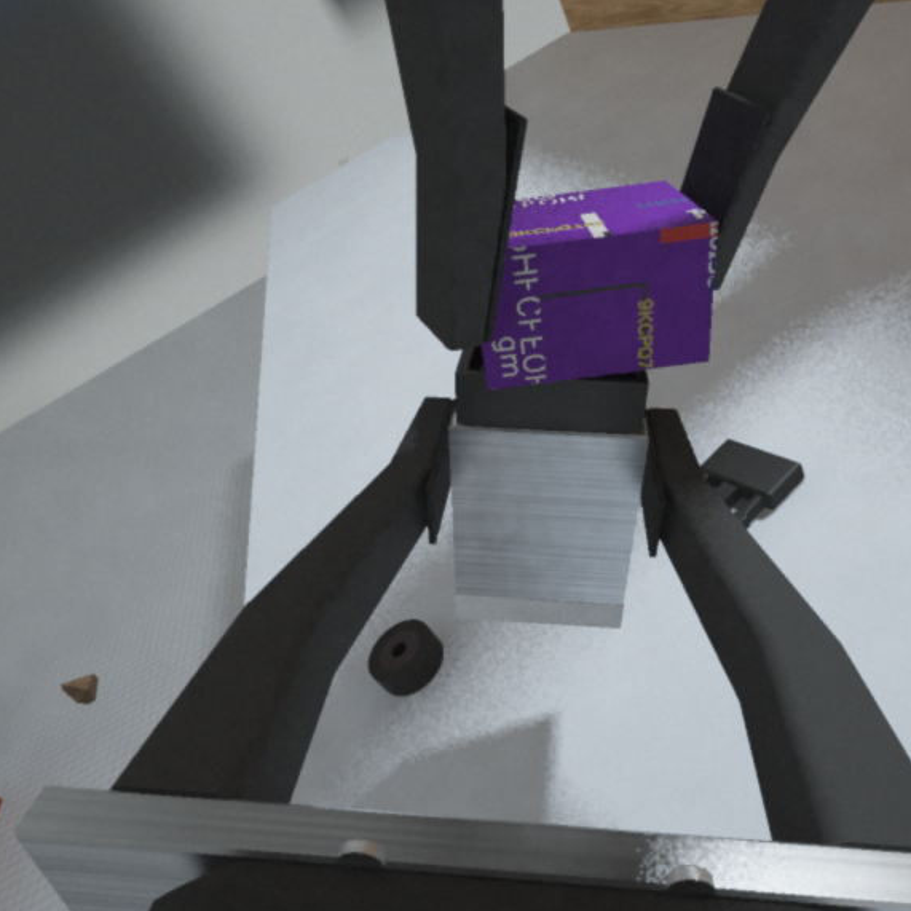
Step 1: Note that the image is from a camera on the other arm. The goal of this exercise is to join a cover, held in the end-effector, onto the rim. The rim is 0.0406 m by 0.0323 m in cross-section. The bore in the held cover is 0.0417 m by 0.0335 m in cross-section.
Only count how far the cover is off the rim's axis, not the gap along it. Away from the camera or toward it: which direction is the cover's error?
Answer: Toward the camera.
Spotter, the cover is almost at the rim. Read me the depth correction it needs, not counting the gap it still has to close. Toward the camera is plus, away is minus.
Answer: -2.6 mm
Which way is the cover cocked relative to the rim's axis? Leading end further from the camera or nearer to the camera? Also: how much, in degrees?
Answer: 1° further
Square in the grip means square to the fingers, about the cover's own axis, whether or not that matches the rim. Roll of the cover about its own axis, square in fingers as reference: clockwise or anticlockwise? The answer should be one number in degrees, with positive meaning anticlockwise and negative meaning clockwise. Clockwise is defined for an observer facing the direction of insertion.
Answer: -31
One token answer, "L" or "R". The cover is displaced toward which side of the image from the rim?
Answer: R
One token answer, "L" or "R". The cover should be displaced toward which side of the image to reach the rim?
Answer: L
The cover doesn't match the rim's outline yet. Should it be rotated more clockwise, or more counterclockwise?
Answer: It should be rotated more clockwise.
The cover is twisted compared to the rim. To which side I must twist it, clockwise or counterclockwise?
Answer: Clockwise
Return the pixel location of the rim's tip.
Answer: [552, 346]
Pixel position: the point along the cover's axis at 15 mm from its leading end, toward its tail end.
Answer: [580, 273]
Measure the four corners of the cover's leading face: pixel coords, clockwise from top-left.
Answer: [482, 322], [663, 299], [709, 362], [488, 390]
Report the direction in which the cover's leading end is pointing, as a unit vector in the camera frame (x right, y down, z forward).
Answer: [0.10, 0.82, 0.56]
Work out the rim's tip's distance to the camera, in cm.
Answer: 15.6 cm
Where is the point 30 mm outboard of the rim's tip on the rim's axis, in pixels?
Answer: [560, 209]
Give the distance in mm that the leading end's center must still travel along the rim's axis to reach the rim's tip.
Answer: 3.1 mm
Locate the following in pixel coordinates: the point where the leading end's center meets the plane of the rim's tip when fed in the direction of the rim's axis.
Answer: [583, 353]
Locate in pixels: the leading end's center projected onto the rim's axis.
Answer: [553, 333]
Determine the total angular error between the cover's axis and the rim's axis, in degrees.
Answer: 7
